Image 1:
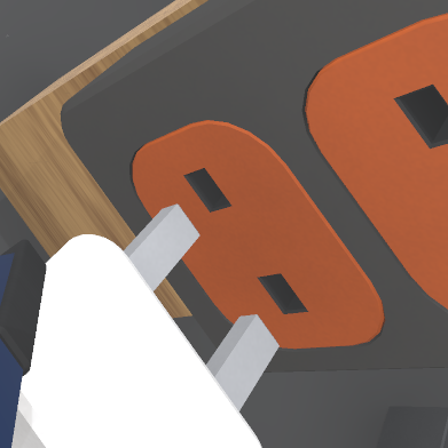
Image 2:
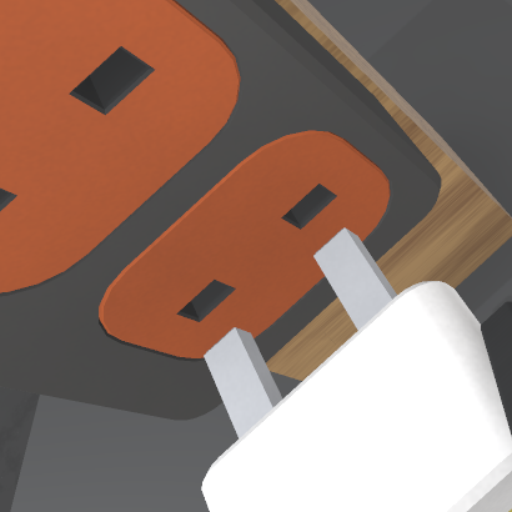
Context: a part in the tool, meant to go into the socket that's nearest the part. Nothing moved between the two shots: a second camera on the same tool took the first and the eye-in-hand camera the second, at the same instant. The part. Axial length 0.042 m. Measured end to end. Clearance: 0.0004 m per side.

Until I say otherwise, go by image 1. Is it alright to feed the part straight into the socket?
Yes. It's lined up and straight, so guide it straight in.
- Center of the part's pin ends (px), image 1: (221, 274)
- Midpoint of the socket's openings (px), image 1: (244, 242)
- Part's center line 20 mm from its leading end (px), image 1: (153, 363)
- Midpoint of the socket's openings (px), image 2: (258, 254)
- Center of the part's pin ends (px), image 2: (280, 292)
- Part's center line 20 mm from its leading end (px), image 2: (341, 405)
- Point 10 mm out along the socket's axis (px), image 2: (284, 302)
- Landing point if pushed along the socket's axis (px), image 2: (258, 253)
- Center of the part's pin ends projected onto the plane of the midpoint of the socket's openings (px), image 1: (245, 242)
